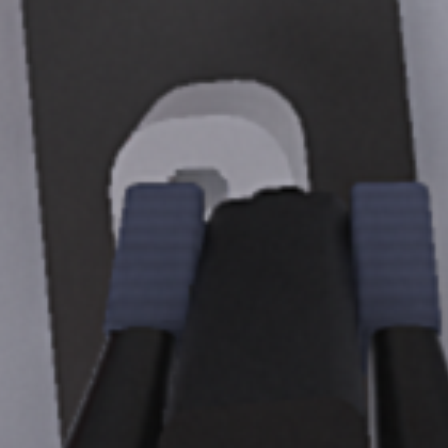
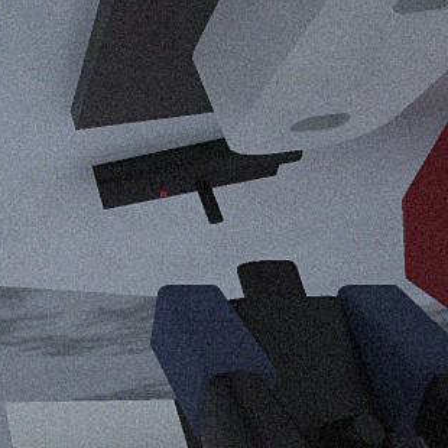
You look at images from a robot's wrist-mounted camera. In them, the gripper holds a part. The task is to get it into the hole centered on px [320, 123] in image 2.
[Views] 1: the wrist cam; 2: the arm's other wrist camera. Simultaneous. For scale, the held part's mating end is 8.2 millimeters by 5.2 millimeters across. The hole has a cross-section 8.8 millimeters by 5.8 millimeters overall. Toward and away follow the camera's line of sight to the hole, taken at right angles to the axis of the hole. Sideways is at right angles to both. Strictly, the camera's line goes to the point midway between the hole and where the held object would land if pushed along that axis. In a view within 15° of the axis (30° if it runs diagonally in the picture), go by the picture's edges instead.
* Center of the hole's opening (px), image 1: (196, 190)
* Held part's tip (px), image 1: (279, 206)
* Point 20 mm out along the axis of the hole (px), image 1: (163, 256)
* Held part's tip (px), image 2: (265, 265)
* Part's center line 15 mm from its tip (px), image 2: (301, 378)
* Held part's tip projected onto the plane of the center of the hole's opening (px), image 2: (217, 147)
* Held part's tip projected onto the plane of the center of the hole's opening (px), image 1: (295, 150)
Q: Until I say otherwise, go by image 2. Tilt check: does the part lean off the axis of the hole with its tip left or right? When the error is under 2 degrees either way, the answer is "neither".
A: Right
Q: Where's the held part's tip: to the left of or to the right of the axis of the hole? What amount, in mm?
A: 15.0 mm left
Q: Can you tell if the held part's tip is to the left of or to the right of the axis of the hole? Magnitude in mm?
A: 15.0 mm left
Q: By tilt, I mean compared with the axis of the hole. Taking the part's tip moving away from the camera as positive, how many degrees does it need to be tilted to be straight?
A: -3°
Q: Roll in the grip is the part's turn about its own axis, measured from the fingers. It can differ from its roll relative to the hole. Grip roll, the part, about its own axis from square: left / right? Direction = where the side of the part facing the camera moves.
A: Left
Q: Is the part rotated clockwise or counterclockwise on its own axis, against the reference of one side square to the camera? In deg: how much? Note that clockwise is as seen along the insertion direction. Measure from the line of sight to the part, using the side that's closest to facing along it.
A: 24 degrees clockwise
